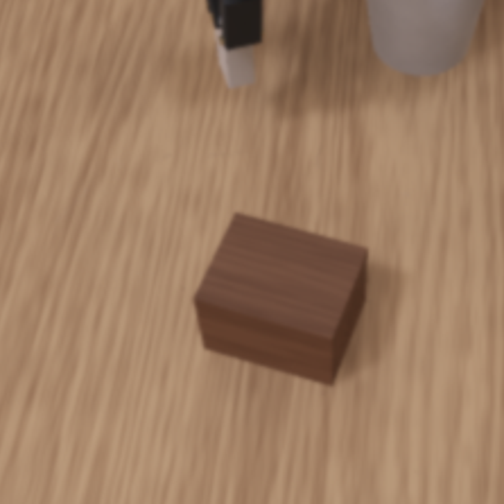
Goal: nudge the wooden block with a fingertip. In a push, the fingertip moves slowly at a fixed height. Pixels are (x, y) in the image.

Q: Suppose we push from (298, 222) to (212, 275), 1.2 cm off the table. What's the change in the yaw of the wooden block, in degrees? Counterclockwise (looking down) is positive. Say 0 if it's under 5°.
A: 39
